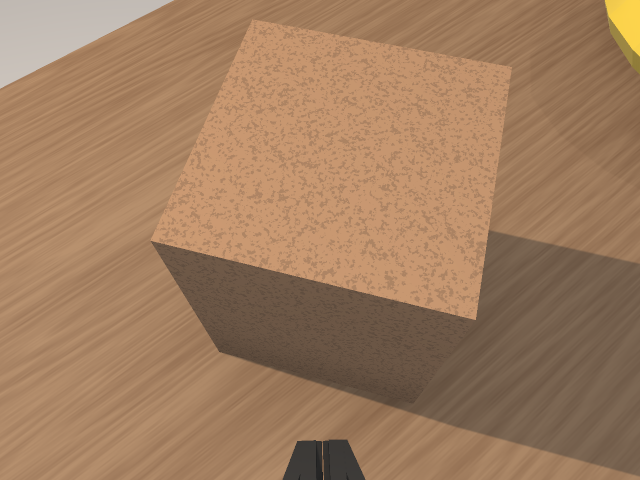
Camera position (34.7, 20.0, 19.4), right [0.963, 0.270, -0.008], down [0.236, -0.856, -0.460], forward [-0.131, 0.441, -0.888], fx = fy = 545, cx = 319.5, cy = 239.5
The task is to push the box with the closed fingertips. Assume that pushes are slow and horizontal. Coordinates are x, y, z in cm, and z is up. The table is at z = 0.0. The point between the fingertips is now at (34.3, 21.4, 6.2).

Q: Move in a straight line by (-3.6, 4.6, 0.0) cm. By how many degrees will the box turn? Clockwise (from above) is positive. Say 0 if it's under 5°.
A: 23

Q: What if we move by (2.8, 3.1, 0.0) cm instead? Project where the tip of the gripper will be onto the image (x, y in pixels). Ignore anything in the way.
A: (466, 355)

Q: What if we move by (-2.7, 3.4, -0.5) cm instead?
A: (259, 294)

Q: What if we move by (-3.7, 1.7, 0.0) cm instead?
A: (197, 339)

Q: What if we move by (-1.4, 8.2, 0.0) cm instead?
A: (351, 153)

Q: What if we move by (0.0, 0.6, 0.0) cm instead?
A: (329, 425)
